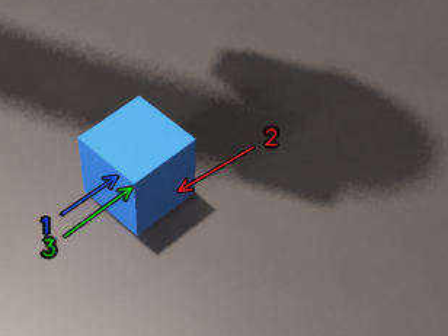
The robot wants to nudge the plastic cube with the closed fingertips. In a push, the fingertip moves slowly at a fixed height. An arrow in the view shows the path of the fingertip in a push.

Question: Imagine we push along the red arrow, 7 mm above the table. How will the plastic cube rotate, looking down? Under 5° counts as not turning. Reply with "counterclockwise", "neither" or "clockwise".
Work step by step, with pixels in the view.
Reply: The push goes from (253, 147) to (179, 190).
In the view, it goes mostly left.
The center of mass is at (138, 165). Projected to the push's height, it's at (139, 183).
The push's line passes below the center of mass.
Pushing left, below the center of mass, turns it clockwise.
Answer: clockwise
